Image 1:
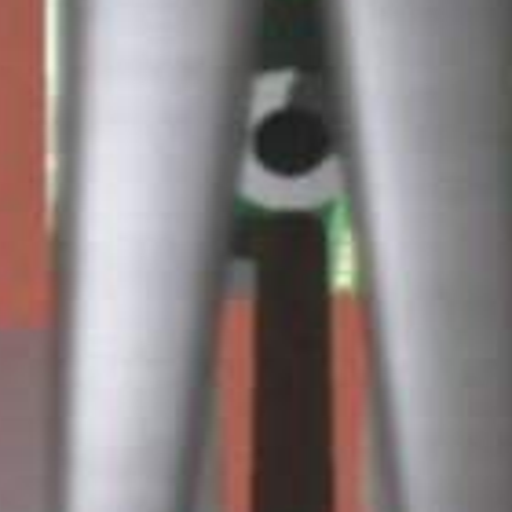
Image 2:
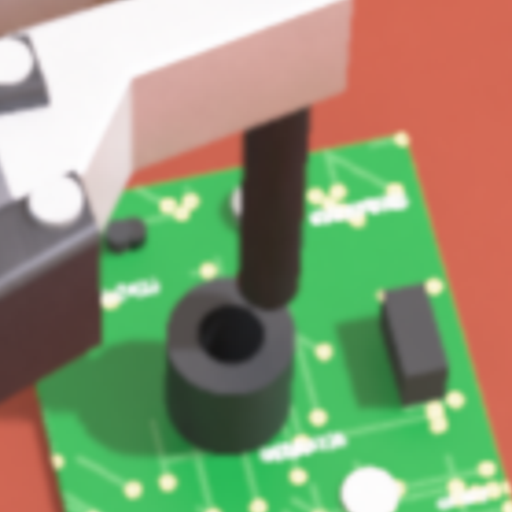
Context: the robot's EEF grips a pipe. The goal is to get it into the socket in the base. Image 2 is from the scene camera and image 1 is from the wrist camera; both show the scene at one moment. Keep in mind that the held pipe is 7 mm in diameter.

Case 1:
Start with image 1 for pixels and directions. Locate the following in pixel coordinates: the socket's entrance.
(290, 143)
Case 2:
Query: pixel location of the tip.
(292, 240)
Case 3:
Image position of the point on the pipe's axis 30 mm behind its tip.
(292, 463)
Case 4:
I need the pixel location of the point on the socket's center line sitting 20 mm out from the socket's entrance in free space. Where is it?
(290, 275)
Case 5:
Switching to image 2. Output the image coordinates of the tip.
(268, 282)
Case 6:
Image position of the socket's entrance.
(230, 334)
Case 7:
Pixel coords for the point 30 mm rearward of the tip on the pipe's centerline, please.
(275, 144)
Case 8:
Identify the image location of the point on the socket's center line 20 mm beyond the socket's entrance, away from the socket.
(234, 246)
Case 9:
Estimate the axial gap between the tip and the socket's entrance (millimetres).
9 mm
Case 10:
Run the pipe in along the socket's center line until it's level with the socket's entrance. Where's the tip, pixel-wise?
(266, 322)
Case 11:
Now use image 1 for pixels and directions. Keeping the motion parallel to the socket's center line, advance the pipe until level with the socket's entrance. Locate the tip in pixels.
(292, 182)
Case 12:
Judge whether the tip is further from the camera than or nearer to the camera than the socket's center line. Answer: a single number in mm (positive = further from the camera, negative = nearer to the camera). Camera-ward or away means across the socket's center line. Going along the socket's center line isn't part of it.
4
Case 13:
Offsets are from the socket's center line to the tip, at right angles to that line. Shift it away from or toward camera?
Toward
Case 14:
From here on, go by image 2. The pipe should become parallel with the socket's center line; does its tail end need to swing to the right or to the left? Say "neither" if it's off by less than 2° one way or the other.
neither
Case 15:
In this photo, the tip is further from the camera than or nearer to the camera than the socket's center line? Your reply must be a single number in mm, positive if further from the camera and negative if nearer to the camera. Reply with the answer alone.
2
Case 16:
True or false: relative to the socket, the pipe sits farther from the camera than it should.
True
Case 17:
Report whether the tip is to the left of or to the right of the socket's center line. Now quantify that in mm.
Right, 4 mm
